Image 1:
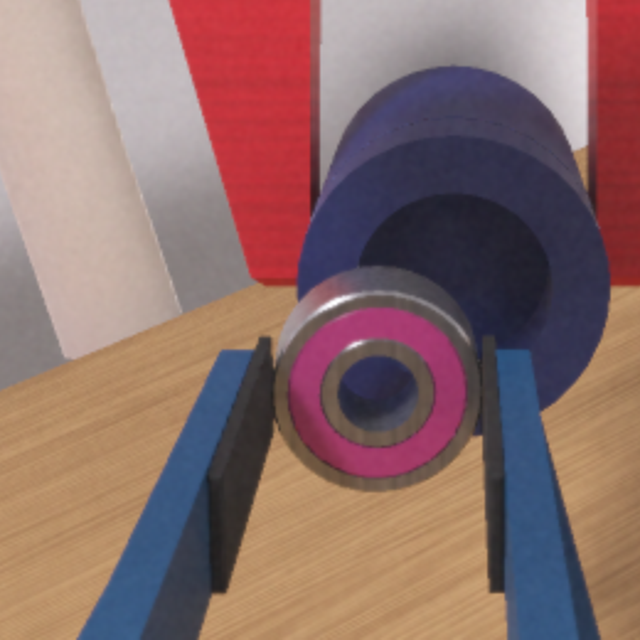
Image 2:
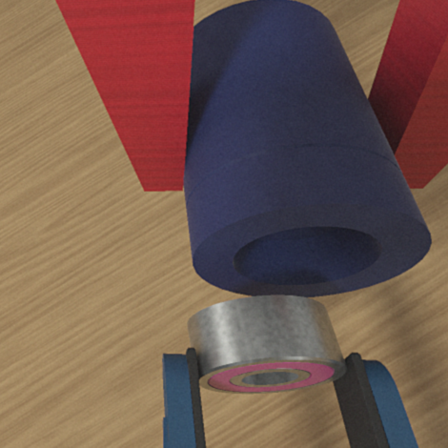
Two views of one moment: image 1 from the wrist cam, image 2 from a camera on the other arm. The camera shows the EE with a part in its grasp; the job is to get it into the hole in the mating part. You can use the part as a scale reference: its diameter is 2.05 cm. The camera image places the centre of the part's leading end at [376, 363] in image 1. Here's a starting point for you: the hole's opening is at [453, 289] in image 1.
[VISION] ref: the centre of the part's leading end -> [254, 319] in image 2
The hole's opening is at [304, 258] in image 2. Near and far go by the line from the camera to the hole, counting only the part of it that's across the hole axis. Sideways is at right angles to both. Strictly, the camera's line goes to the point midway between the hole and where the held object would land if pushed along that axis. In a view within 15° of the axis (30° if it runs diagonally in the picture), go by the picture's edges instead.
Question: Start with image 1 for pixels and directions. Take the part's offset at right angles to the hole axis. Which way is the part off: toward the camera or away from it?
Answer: Away from the camera, 6 mm.
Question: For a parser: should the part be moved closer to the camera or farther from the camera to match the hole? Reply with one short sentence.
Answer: It should be moved closer to the camera.
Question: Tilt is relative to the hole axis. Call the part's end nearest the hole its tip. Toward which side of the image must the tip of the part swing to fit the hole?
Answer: Right
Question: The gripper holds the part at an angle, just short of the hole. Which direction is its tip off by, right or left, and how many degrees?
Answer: Left, 4 degrees
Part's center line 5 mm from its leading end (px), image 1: [377, 382]
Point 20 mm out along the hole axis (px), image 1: [453, 358]
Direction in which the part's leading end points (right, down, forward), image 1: [-0.06, -0.16, 0.99]
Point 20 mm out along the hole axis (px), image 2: [345, 411]
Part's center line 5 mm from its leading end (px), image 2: [263, 355]
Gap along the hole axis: 7 mm
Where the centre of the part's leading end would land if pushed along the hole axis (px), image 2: [245, 272]
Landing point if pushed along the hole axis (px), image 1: [380, 337]
